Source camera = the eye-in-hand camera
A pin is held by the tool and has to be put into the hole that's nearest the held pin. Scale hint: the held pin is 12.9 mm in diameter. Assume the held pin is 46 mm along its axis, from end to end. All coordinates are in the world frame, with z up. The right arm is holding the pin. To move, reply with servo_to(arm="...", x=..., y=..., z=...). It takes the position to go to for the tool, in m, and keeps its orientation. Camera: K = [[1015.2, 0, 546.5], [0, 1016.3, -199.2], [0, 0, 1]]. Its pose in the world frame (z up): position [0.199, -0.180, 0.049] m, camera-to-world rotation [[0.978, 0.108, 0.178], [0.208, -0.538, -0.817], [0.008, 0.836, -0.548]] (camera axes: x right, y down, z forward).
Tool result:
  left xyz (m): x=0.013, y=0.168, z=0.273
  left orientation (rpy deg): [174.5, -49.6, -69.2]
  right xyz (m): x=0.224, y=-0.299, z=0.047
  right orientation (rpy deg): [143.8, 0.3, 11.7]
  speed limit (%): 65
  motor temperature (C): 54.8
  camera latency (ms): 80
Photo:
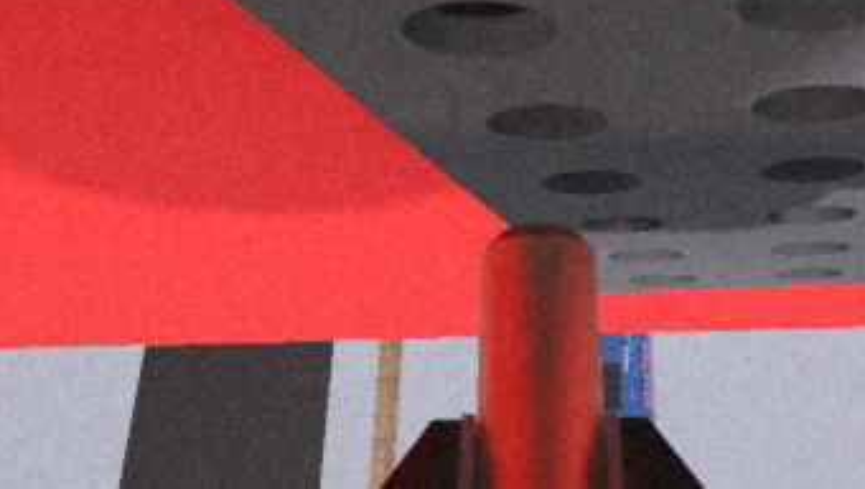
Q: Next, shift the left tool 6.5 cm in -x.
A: servo_to(arm="left", x=-0.052, y=0.168, z=0.273)
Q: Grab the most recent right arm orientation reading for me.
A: [143.8, 0.3, 11.7]
